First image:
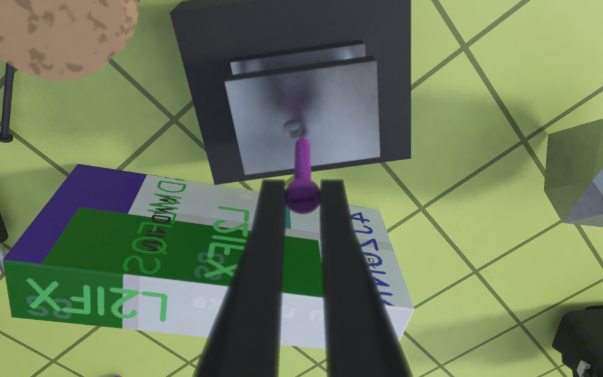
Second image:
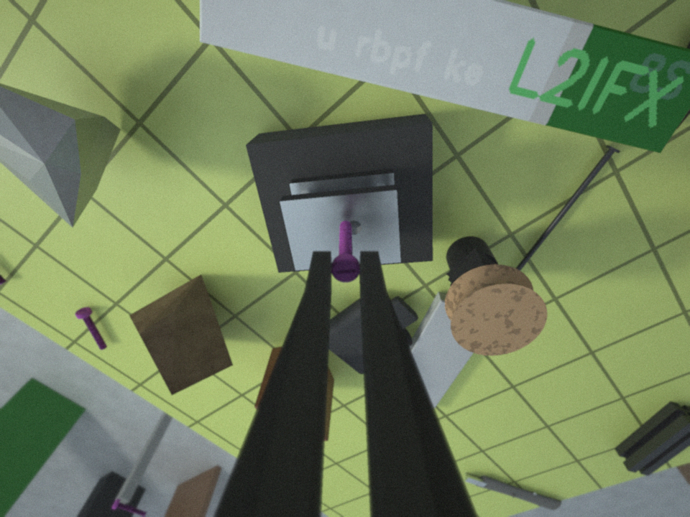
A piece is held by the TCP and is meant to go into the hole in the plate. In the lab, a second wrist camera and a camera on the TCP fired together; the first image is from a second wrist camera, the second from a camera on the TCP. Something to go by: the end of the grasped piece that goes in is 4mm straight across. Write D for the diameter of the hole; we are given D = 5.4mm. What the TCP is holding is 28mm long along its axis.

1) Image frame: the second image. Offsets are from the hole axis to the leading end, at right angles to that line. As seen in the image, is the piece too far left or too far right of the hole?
Too far left
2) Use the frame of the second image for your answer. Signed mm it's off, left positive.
3 mm
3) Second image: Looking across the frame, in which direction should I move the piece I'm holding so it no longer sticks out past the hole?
To the right.
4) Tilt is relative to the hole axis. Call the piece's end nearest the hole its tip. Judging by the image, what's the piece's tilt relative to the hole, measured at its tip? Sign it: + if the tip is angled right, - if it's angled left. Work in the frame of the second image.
-3°
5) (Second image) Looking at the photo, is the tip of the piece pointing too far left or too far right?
It's pointing too far left.
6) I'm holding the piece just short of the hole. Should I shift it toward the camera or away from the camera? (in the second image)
I should shift it away from the camera.
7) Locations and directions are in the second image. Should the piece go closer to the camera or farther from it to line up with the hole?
Farther
